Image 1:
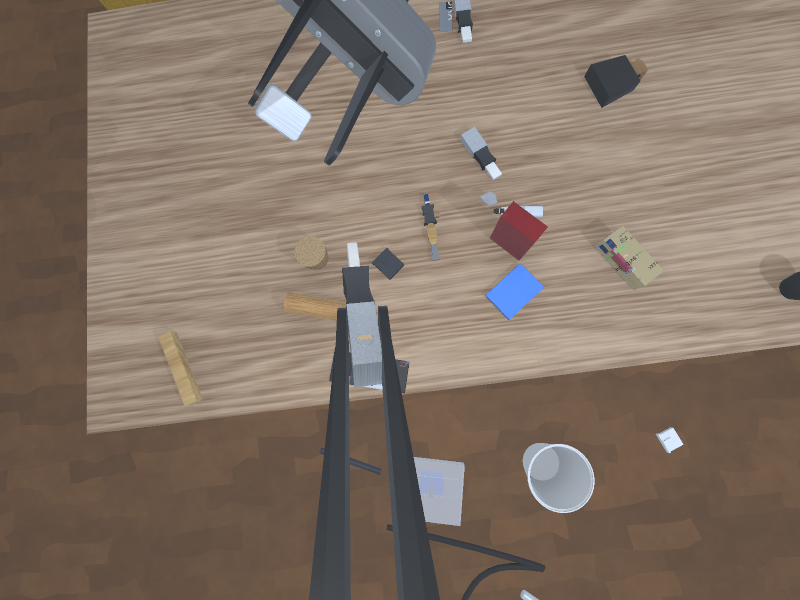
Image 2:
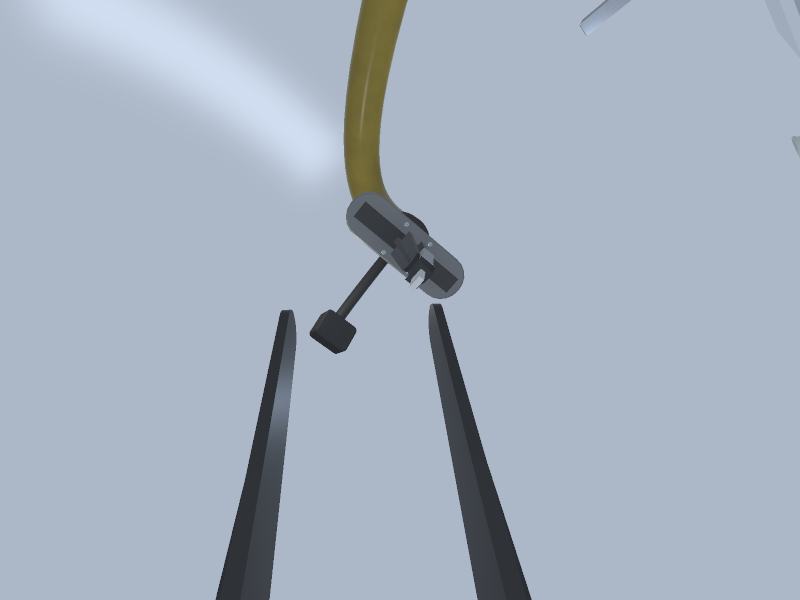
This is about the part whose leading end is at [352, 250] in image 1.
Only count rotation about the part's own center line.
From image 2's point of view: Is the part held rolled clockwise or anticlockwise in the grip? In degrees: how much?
1° anticlockwise
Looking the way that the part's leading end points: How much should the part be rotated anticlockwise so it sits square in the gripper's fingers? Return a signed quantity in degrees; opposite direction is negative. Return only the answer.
1
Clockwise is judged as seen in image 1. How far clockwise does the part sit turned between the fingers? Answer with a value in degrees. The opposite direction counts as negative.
1
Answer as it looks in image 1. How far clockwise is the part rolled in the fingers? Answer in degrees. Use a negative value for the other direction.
1
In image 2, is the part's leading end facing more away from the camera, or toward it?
Toward
